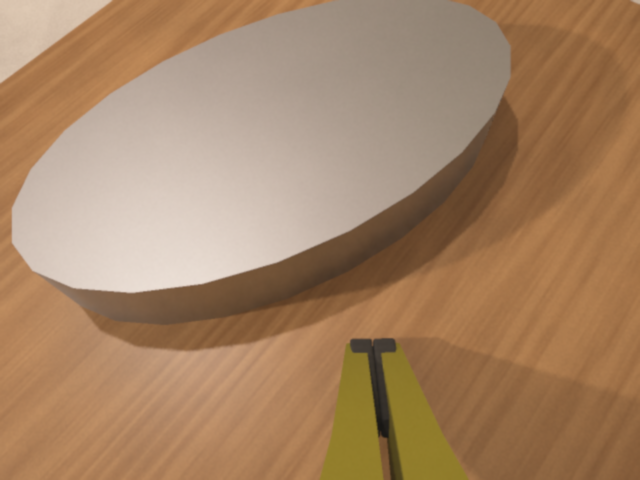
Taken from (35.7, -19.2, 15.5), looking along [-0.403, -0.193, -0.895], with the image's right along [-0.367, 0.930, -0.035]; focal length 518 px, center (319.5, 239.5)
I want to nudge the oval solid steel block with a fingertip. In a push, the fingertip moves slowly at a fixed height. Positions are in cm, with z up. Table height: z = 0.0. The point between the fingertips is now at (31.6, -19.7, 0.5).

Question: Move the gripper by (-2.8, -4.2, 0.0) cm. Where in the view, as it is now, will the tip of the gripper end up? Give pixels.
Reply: (278, 224)

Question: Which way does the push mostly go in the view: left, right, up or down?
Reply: up

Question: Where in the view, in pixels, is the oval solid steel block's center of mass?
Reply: (282, 149)

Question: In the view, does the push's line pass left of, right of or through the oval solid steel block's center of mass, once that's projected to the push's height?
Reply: Left of it

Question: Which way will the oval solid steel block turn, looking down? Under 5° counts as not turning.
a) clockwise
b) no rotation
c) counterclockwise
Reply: a
